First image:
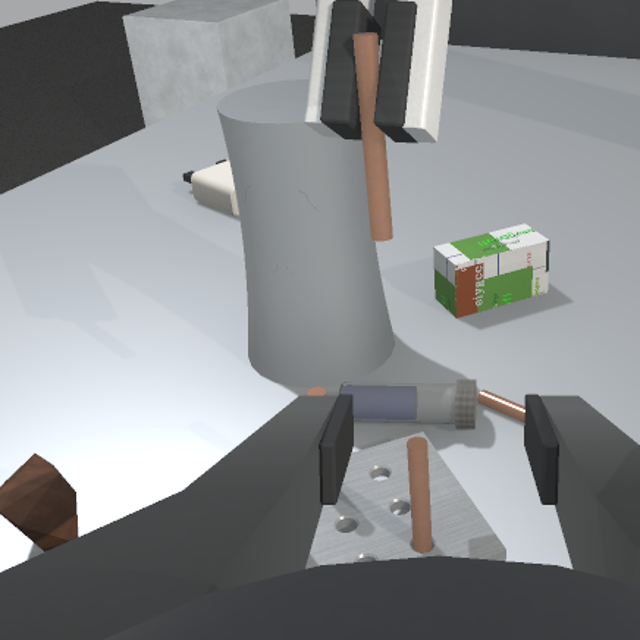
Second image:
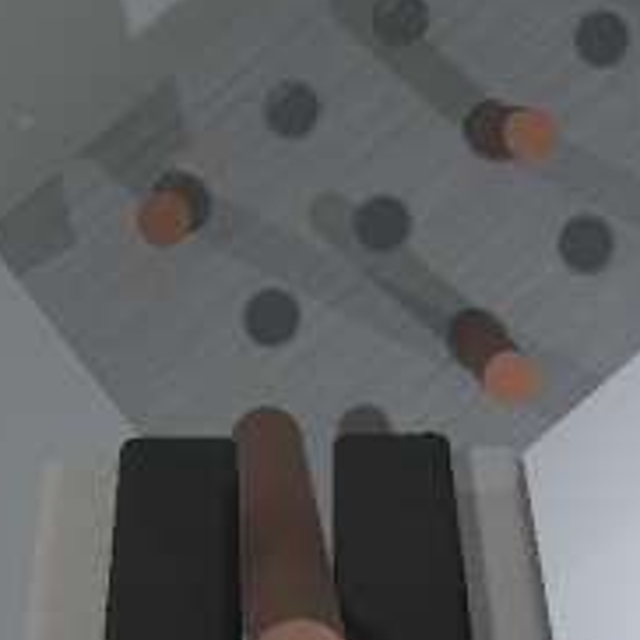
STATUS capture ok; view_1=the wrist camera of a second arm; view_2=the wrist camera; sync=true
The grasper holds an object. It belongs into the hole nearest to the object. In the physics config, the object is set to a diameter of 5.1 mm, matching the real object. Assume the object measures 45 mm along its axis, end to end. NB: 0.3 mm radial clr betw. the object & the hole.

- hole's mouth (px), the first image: (400, 506)
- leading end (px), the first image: (382, 237)
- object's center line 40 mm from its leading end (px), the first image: (367, 59)
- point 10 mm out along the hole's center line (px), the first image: (398, 479)
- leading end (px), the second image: (266, 443)
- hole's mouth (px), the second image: (272, 318)
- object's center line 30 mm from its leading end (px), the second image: (285, 576)
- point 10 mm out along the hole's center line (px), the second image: (272, 327)
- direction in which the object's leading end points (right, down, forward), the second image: [-0.05, 0.07, 1.00]
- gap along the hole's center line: 82.9 mm
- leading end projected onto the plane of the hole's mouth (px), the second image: (272, 323)
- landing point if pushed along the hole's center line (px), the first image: (400, 505)

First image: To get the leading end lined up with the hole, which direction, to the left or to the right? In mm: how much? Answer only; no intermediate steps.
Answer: left, 0.2 mm

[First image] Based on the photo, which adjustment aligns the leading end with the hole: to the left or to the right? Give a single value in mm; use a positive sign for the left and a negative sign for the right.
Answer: 0.2

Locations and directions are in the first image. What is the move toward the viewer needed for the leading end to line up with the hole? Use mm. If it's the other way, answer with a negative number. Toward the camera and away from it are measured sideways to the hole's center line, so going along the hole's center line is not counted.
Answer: 0.5

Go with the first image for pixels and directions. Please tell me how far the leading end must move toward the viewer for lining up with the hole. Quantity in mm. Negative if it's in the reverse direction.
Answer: 0.5

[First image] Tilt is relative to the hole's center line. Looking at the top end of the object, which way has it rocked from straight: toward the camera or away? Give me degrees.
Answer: Away from the camera, 5°

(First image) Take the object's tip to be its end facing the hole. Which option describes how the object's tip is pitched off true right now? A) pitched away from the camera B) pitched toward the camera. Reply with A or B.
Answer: B

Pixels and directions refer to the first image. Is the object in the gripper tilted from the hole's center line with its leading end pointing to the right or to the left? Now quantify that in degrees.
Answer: right, 1 deg

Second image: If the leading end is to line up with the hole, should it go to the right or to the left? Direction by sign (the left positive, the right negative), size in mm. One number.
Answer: 0.0
